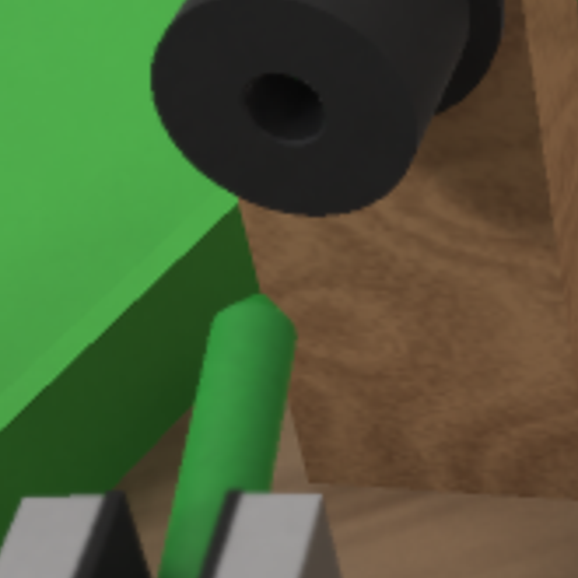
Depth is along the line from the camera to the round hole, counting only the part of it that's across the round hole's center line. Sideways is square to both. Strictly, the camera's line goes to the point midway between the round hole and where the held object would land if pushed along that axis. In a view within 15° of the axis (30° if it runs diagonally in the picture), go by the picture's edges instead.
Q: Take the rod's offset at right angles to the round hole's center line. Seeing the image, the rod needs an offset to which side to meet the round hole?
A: The left
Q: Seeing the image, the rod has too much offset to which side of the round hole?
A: The right
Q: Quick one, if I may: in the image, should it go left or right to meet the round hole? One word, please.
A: left
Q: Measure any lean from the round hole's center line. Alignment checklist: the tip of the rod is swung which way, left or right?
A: left
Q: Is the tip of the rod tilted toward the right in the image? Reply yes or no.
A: no
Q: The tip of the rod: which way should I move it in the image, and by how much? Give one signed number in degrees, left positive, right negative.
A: -10°
